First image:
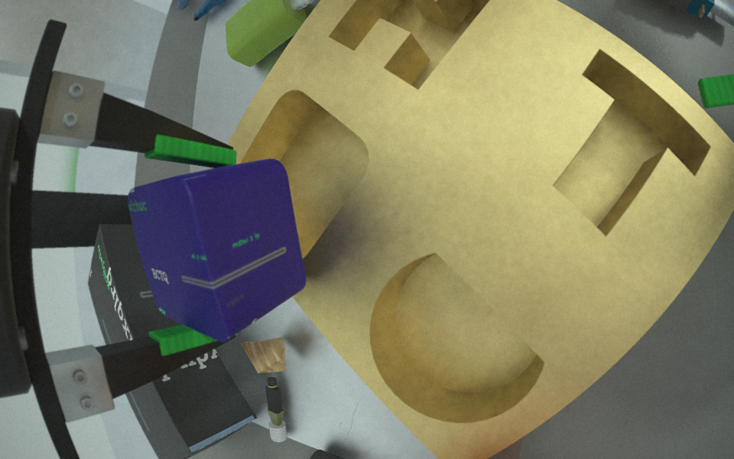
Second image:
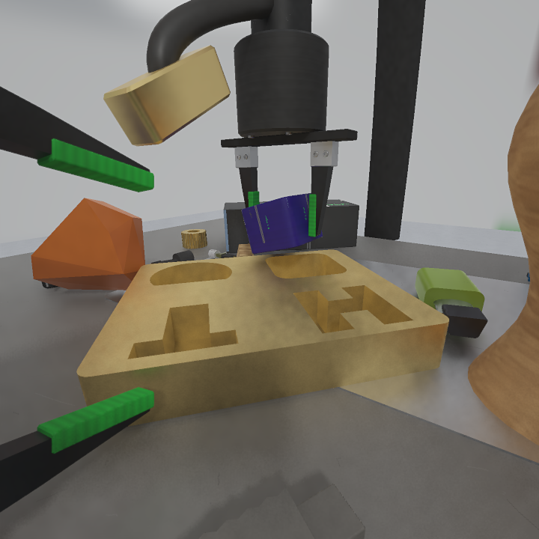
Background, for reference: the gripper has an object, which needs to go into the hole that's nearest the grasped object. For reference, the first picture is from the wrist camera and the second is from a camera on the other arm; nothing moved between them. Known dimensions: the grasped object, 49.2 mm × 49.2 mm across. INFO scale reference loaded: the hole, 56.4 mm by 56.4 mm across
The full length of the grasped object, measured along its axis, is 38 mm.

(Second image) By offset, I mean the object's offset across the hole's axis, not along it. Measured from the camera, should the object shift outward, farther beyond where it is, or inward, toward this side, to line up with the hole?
Inward

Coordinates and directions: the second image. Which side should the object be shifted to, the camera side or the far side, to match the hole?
The camera side, 20 mm.

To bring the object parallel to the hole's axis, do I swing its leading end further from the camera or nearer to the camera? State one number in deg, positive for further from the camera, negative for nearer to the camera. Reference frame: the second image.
9

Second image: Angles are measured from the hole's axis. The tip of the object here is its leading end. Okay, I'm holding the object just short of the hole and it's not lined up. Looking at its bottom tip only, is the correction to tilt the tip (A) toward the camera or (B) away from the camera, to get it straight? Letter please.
B

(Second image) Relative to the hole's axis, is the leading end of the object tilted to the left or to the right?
Right
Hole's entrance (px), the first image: [289, 172]
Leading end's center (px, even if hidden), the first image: [250, 227]
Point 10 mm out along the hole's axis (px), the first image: [271, 168]
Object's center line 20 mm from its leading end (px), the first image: [210, 243]
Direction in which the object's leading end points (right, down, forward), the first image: [0.47, -0.27, 0.84]
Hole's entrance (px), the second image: [303, 264]
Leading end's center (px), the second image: [288, 245]
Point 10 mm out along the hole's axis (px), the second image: [303, 252]
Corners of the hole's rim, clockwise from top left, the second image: [262, 257], [323, 252], [351, 272], [278, 279]
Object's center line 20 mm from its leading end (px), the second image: [282, 222]
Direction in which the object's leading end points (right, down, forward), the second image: [0.23, 0.96, 0.18]
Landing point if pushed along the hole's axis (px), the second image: [288, 257]
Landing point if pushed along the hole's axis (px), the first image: [269, 227]
